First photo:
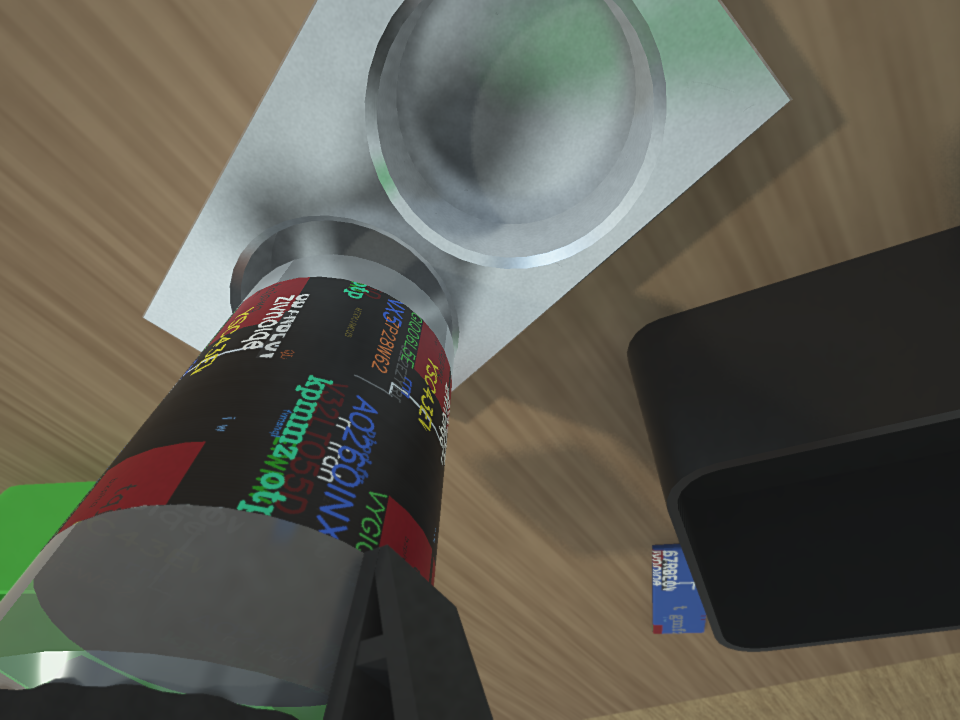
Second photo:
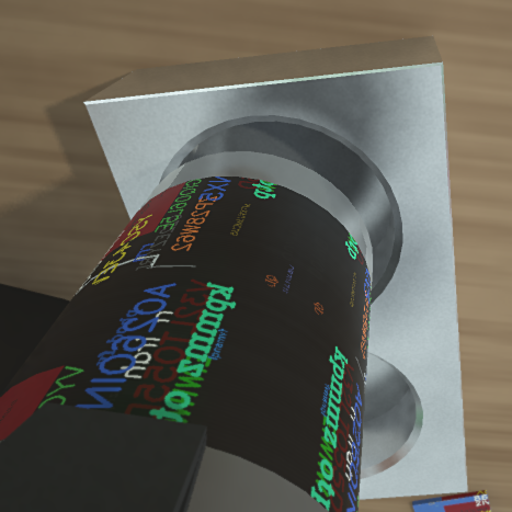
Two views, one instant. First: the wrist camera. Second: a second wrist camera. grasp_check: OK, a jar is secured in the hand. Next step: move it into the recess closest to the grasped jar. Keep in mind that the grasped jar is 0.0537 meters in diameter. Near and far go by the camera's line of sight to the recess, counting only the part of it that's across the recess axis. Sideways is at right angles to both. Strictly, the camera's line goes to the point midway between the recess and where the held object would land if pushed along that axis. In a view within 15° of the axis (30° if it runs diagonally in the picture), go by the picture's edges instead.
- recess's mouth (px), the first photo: (345, 325)
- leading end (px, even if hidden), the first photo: (350, 348)
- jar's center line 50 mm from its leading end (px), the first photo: (288, 506)
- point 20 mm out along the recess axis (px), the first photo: (321, 372)
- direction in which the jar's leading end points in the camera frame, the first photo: [0.01, -0.57, 0.82]
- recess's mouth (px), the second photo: (280, 236)
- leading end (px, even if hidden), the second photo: (259, 252)
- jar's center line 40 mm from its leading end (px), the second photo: (214, 380)
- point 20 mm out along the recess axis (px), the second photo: (264, 281)
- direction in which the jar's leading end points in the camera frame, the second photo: [0.01, -0.57, 0.82]
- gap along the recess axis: 7 mm
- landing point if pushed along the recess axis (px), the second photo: (265, 238)
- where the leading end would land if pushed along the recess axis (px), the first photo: (357, 333)

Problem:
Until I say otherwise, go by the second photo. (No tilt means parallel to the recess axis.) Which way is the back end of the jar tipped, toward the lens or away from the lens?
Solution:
Away from the lens

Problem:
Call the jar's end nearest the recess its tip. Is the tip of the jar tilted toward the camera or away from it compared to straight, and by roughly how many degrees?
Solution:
Toward the camera, 3.8°

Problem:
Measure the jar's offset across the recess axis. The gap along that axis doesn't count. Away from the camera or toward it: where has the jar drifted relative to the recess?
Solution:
Away from it

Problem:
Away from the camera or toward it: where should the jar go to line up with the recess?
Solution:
Toward it

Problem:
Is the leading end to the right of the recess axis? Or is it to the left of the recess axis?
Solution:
left

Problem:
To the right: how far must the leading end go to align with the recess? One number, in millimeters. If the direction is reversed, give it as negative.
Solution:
3

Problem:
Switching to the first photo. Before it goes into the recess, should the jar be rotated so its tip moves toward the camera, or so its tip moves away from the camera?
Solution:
It should be rotated so its tip moves toward the camera.
